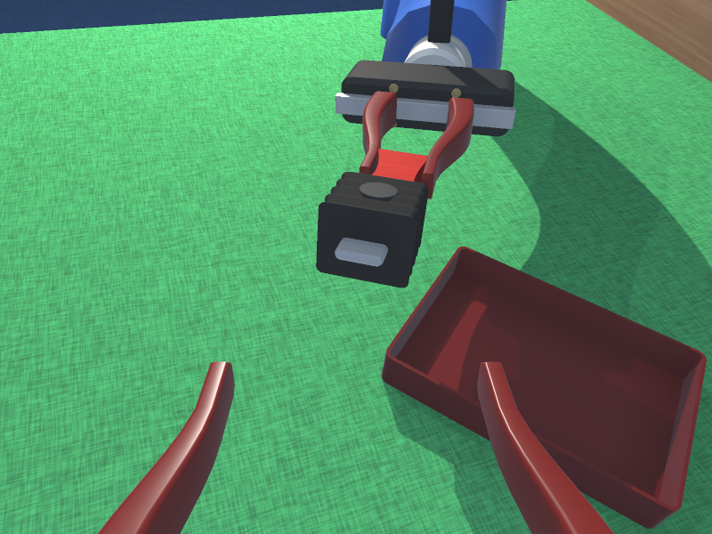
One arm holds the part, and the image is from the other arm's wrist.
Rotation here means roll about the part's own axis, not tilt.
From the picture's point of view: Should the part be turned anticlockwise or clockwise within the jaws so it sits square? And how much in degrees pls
3° anticlockwise
